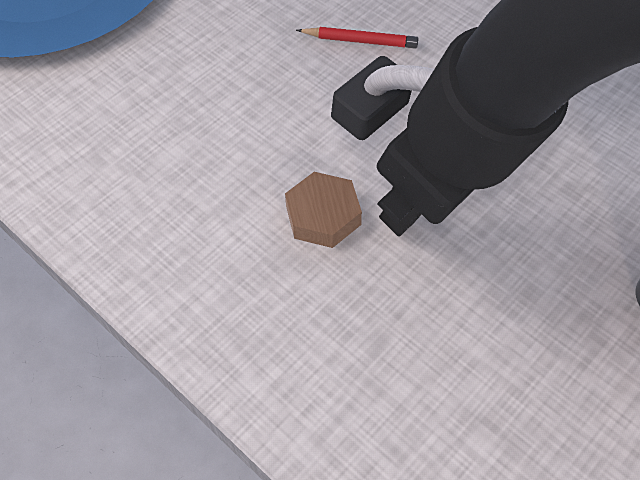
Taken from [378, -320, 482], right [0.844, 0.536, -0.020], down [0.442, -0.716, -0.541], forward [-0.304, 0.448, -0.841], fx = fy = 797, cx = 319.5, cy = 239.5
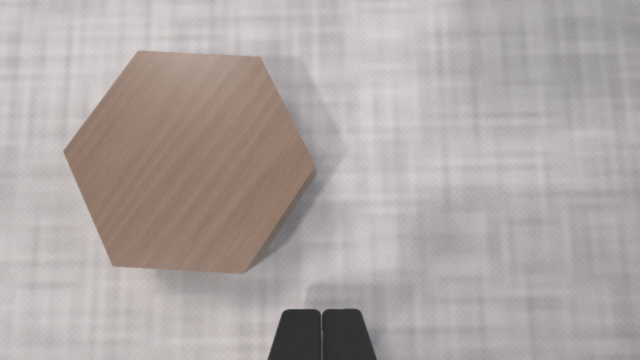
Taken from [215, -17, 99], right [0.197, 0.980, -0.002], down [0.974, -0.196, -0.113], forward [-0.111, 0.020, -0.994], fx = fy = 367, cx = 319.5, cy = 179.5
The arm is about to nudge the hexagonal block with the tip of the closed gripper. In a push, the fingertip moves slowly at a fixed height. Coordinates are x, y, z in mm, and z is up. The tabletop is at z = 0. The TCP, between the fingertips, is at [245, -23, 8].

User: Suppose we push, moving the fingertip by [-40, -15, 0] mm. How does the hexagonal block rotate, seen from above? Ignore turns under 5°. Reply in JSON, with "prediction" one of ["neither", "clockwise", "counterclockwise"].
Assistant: {"prediction": "neither"}

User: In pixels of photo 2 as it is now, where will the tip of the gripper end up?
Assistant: [232, 194]

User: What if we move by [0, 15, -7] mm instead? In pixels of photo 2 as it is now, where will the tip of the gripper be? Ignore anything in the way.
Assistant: [380, 327]
